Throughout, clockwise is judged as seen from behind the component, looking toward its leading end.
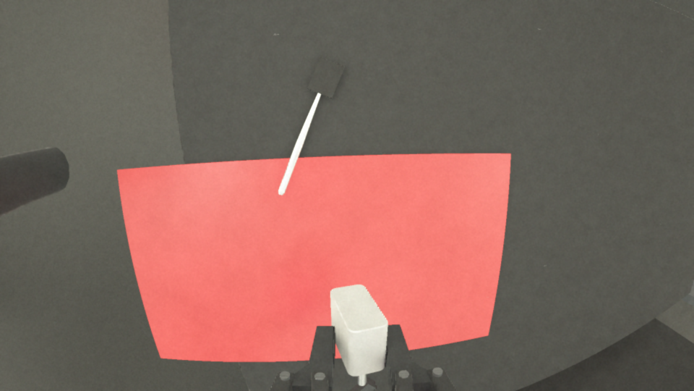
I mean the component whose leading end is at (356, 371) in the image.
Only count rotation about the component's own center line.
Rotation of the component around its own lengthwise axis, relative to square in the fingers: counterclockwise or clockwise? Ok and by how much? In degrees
15.8° counterclockwise
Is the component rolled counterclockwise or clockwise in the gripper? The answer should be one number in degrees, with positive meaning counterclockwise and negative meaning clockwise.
15.8
